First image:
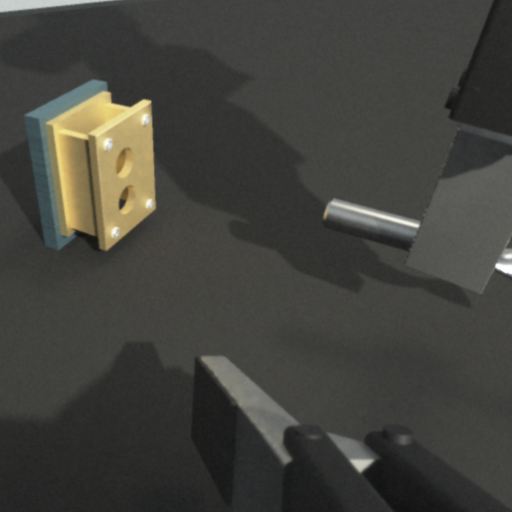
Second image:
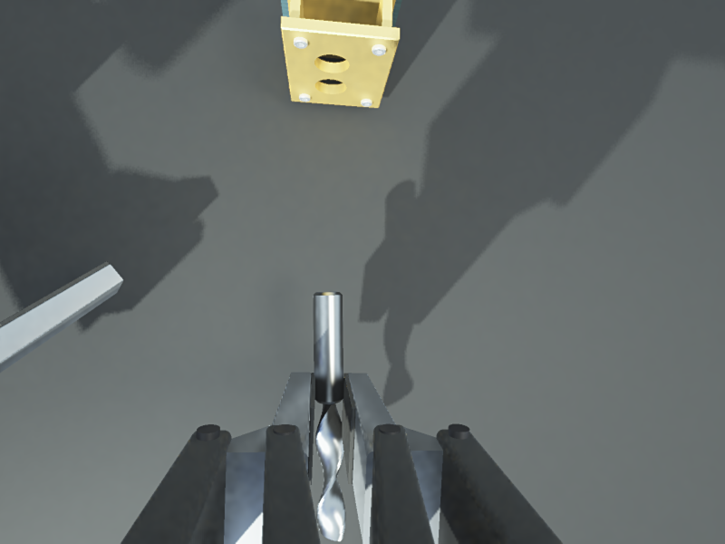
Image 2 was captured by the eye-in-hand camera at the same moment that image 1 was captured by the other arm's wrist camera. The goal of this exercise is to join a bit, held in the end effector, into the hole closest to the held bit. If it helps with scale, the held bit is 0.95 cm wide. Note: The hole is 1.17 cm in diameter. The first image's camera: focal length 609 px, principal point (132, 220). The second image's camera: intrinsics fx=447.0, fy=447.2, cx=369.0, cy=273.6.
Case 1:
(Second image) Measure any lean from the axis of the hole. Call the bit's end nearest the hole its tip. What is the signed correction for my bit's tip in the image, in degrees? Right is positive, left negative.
3.0°
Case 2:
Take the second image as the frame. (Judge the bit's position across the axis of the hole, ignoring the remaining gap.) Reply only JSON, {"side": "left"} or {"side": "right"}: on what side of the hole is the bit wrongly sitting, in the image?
{"side": "right"}
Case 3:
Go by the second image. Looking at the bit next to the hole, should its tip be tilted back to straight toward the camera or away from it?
Its tip should be tilted back away from the camera.
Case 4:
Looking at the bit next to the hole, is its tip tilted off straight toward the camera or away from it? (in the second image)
Its tip is tilted off toward the camera.
